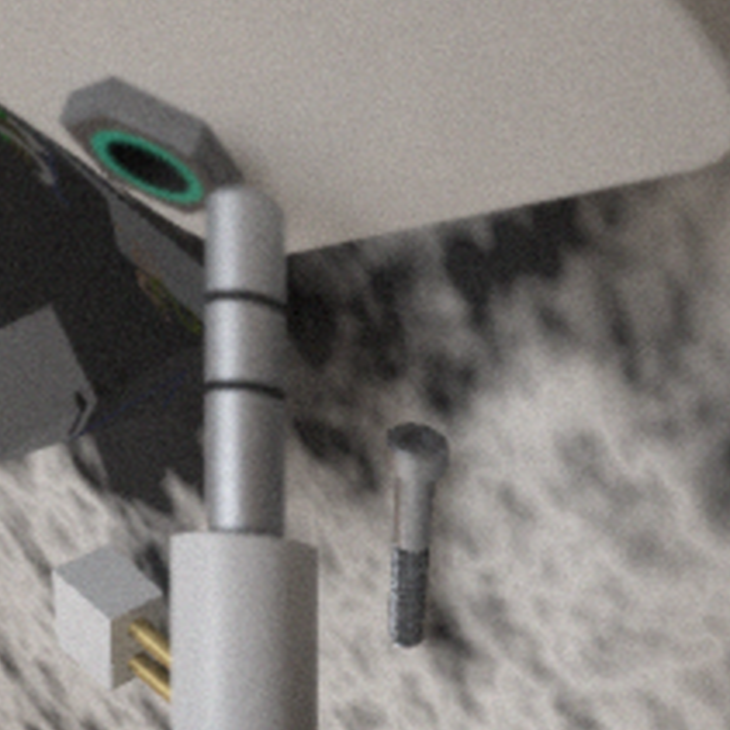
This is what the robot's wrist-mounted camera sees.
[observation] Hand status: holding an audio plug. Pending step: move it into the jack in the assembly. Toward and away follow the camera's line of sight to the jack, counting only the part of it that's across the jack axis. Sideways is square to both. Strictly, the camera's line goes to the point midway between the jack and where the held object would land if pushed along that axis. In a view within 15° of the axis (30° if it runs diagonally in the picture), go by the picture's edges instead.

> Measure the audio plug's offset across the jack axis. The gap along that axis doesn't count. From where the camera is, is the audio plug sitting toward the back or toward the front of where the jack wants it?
front

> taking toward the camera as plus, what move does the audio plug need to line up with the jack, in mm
-5.4 mm

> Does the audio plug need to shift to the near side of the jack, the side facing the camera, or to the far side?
far

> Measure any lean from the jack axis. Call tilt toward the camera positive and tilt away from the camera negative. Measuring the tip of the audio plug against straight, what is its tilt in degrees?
+3°

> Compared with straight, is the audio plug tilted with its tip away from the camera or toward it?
It's tilted with its tip toward the camera.

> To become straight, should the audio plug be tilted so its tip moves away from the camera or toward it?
It should be tilted so its tip moves away from the camera.

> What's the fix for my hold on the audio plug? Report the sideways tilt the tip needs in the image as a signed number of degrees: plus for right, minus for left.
17°

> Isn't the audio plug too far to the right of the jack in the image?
Yes
